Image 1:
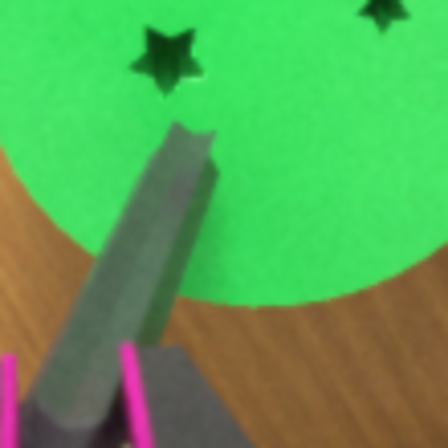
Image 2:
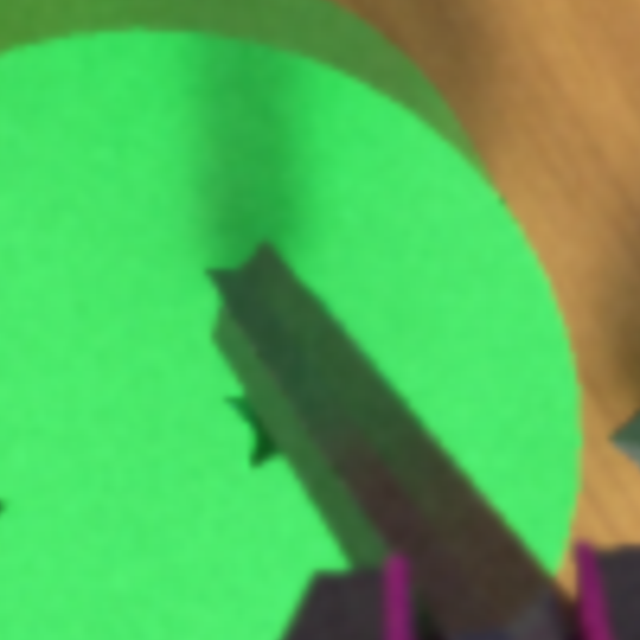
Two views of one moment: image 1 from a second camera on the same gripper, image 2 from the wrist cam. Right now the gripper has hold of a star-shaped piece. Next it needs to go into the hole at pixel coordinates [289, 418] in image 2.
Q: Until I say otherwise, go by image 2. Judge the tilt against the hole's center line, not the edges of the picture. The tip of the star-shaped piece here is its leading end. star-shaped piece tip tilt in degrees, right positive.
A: -9
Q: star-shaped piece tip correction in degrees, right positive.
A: 9
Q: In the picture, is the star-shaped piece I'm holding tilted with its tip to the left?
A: Yes
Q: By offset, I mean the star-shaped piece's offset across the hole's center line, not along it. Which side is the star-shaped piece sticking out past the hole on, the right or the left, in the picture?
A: left
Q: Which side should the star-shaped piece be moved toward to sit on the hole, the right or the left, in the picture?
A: right
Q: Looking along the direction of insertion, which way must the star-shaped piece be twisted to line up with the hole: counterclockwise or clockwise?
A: counterclockwise
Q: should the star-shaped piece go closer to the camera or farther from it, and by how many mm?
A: farther from the camera, 14.0 mm
